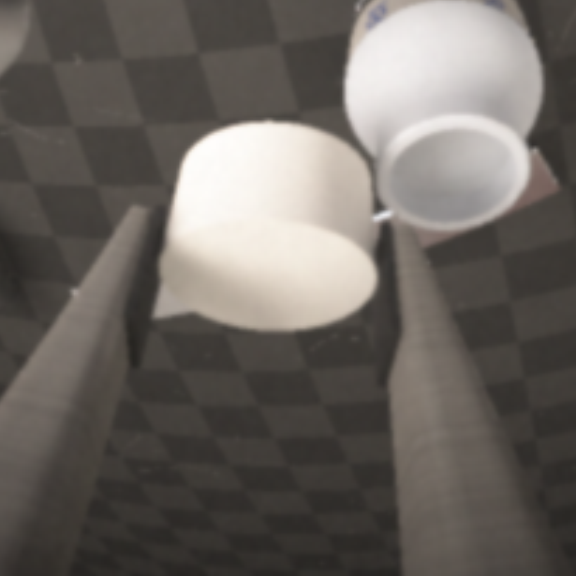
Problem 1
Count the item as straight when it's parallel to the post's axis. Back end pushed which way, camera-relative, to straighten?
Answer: Toward the camera.
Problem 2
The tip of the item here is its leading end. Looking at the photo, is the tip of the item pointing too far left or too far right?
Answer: It's pointing too far left.
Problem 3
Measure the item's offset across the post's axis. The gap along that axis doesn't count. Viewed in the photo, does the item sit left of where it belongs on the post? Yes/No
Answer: Yes
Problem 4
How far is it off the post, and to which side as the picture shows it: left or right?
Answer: 33 mm to the left
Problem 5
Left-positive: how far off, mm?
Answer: 33 mm
